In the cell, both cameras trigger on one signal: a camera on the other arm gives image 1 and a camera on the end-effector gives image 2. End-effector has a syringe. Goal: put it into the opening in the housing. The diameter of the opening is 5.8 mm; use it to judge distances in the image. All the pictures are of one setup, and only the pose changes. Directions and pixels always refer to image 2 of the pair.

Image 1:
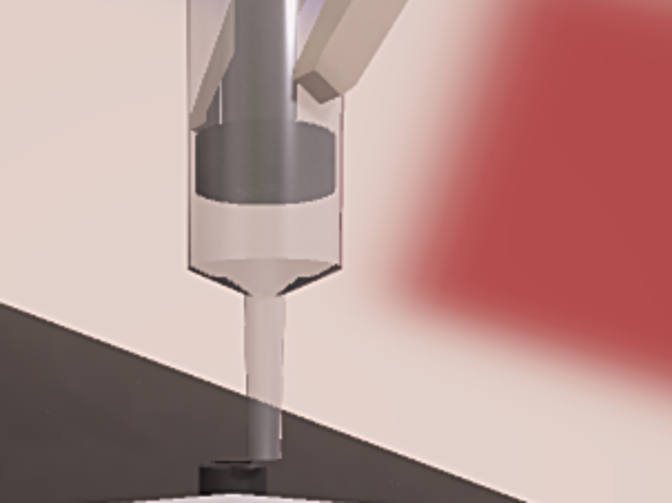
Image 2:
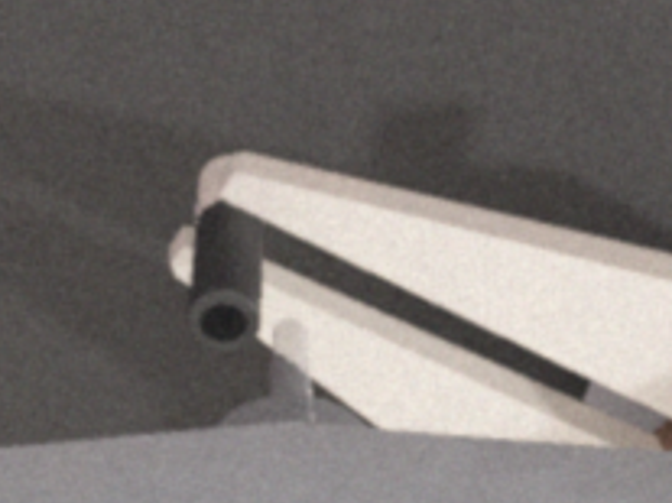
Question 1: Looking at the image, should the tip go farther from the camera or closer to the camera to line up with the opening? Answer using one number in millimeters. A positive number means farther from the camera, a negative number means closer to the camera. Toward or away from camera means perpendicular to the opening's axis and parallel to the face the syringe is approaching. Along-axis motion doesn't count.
-0.2

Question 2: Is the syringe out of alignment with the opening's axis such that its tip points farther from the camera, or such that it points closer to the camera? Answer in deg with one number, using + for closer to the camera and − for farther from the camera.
0.0

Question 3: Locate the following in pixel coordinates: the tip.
(290, 331)

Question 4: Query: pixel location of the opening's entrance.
(223, 323)

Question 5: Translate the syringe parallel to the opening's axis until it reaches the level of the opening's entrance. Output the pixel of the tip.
(290, 326)

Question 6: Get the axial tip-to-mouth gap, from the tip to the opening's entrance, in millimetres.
1.1

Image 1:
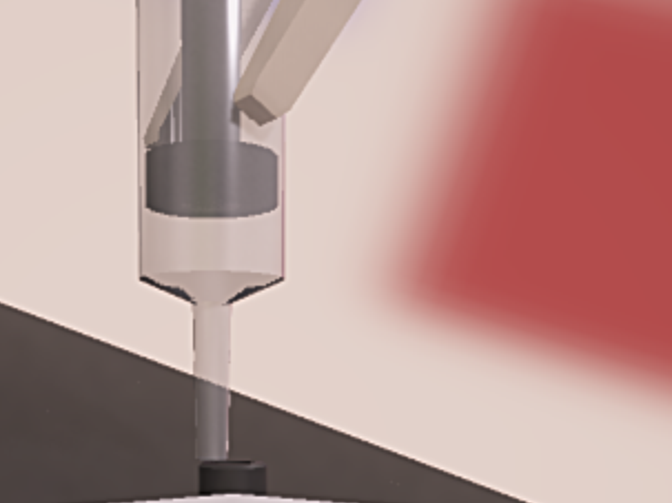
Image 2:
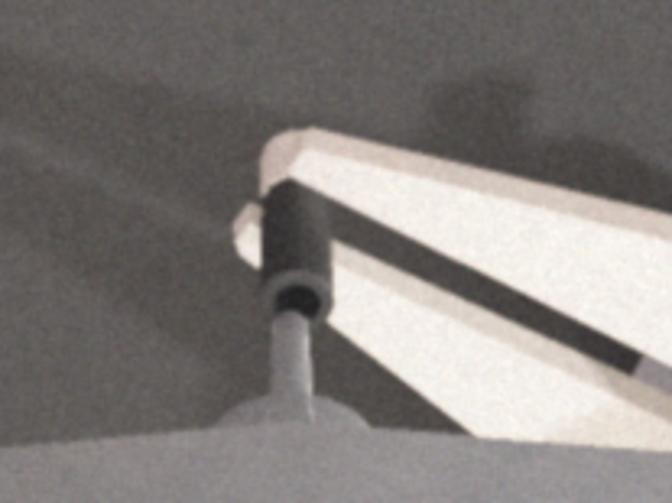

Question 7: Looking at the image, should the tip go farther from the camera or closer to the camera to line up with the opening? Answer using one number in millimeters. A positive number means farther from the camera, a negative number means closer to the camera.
-2.7

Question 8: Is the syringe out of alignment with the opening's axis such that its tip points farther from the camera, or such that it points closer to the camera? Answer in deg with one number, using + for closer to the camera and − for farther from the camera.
0.0

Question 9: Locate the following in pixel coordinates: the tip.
(290, 325)

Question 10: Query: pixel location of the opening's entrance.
(296, 304)

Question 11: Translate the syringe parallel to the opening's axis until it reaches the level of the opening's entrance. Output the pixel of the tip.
(290, 322)

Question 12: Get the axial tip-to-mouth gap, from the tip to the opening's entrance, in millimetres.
0.6

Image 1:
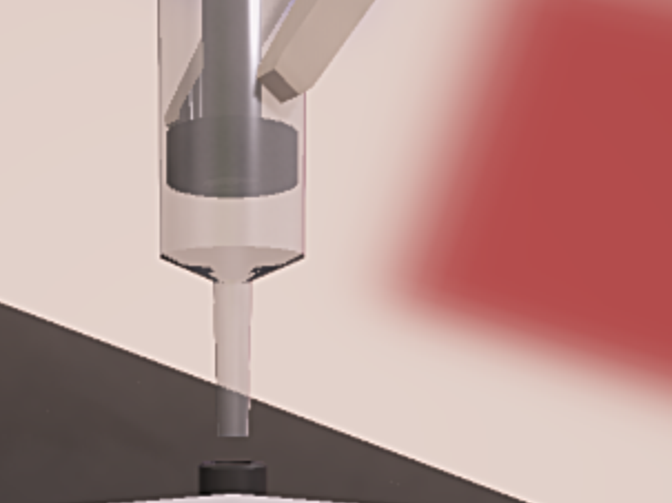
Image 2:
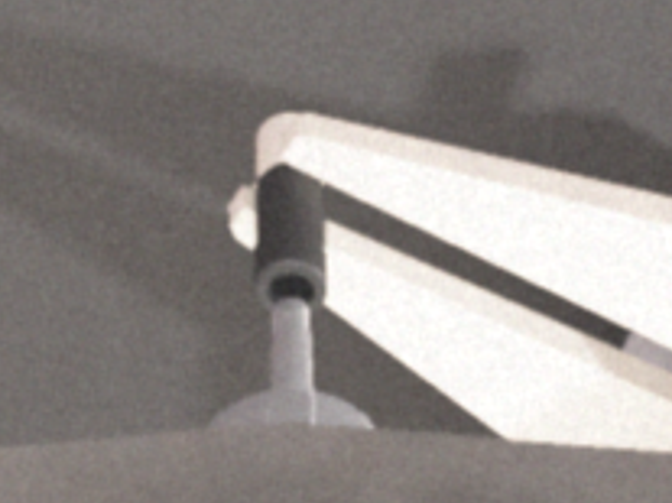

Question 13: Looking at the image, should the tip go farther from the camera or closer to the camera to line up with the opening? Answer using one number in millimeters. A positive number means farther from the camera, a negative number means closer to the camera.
0.0

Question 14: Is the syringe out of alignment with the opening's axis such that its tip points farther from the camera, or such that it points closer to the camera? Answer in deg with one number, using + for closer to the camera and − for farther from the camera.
0.0

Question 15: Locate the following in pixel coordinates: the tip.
(290, 311)

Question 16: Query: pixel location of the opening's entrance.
(290, 292)

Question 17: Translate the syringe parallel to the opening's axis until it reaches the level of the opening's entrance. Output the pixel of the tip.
(290, 292)

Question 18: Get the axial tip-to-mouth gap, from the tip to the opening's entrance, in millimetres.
3.5

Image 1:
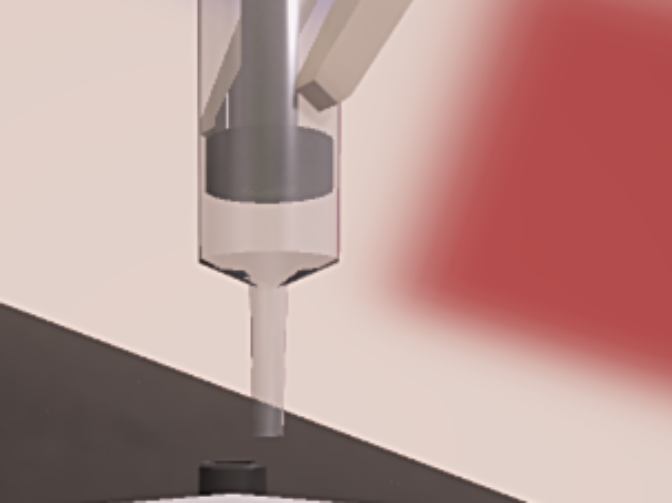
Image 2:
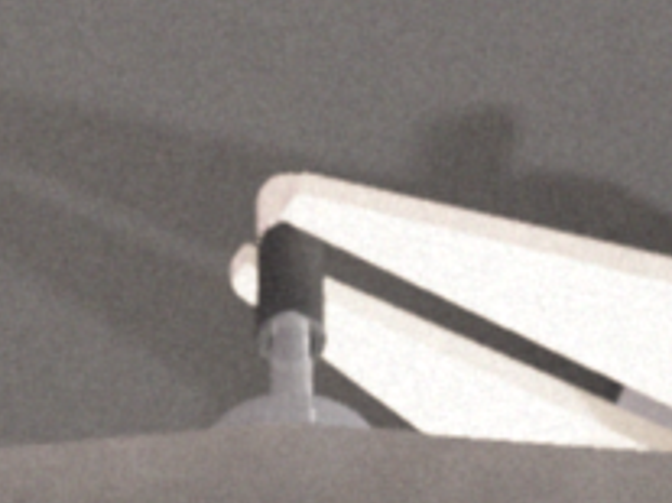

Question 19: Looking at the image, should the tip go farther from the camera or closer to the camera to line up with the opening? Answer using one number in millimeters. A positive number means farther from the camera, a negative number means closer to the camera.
5.7

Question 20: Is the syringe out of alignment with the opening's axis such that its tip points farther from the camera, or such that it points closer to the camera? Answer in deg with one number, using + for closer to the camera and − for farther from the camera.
0.0

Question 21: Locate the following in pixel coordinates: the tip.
(290, 325)

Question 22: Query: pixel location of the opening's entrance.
(290, 344)

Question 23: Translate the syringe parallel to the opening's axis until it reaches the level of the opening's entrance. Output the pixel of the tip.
(289, 307)

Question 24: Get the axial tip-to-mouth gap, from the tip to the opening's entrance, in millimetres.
3.4

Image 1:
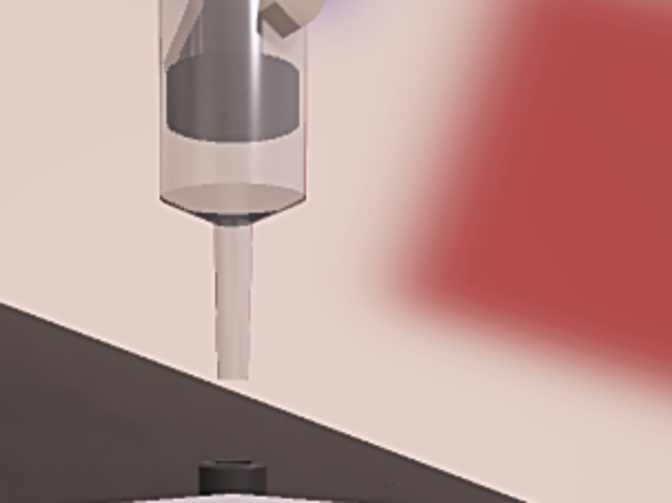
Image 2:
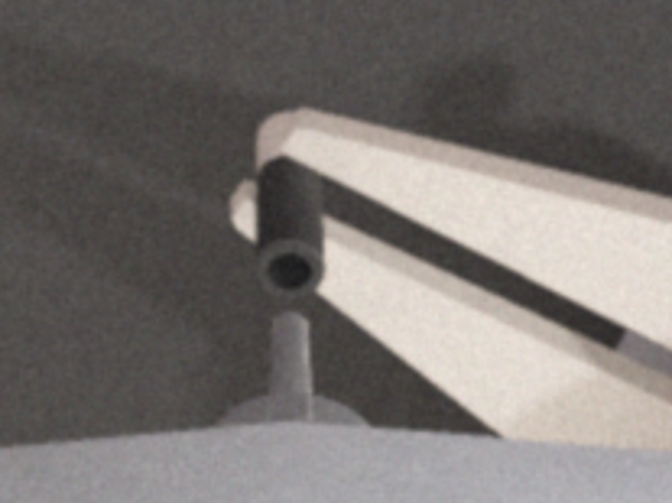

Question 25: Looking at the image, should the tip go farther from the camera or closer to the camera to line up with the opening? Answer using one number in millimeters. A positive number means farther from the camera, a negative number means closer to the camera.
0.1

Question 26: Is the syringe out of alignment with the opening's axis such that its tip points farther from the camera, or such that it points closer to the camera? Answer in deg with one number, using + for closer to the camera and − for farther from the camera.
0.0

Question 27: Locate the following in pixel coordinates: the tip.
(289, 325)

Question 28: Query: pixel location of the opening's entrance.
(289, 272)

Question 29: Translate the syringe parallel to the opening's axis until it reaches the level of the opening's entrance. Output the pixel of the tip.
(289, 271)

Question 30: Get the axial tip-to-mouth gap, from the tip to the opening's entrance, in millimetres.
10.9

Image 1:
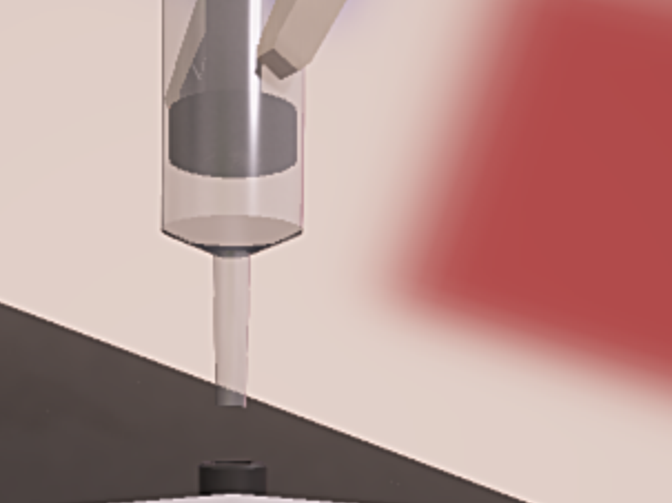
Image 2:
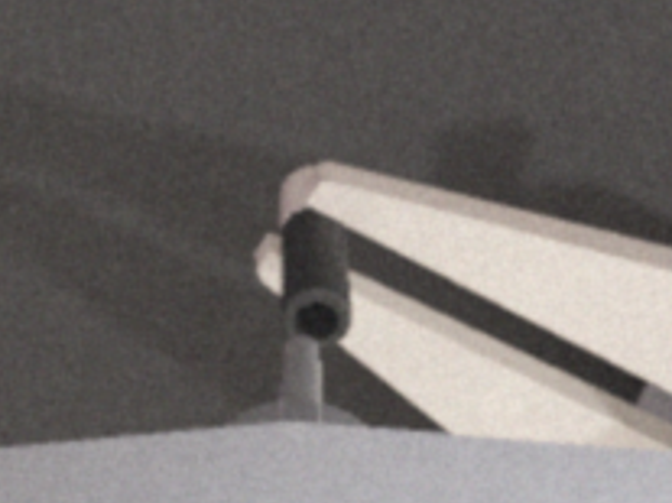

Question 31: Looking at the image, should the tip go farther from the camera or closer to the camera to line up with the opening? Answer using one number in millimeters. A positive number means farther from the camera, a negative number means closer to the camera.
1.0

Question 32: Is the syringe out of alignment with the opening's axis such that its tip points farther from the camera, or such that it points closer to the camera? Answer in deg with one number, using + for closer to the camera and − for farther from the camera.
-1.8

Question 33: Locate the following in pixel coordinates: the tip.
(301, 349)

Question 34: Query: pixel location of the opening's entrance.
(316, 321)

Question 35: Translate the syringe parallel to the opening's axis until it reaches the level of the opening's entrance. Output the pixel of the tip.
(301, 315)

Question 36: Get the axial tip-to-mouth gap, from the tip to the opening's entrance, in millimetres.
7.4
